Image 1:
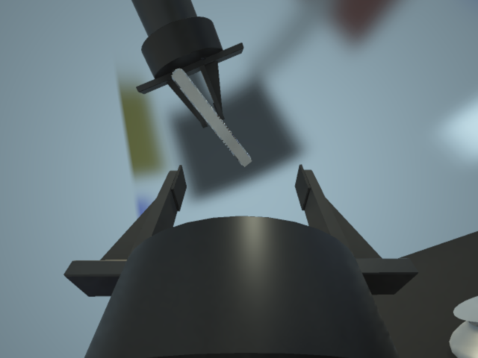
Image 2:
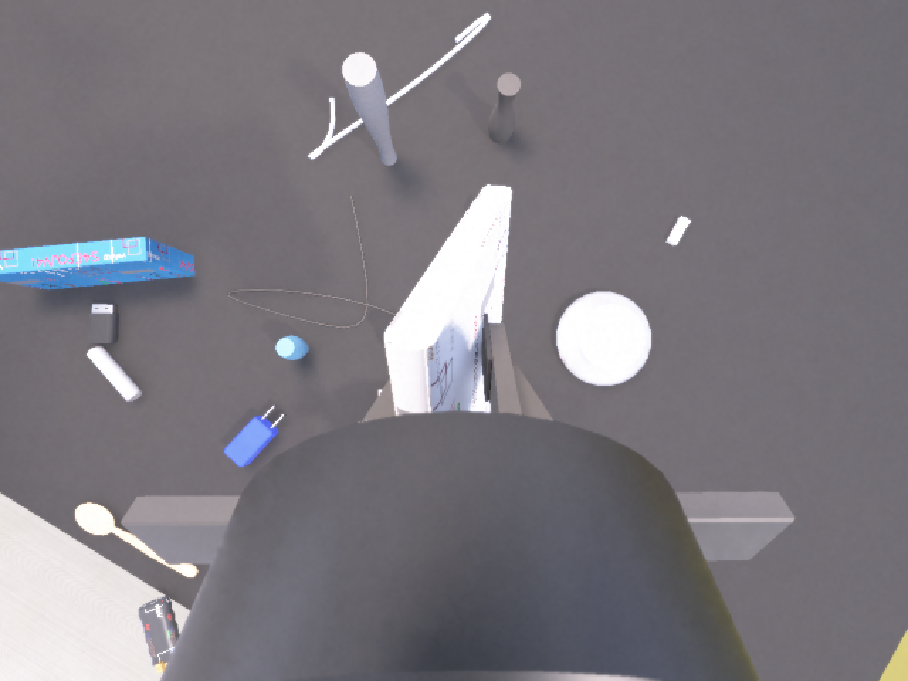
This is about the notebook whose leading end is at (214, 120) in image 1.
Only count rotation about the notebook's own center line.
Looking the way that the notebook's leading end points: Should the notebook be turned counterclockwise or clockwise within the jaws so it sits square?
Counterclockwise

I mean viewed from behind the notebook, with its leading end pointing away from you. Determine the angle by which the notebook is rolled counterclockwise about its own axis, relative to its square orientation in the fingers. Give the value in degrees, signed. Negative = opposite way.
-16

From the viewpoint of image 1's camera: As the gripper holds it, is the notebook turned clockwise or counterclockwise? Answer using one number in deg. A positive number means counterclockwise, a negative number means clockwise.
+16

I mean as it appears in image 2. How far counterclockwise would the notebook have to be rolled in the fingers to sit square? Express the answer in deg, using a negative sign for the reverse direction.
+16
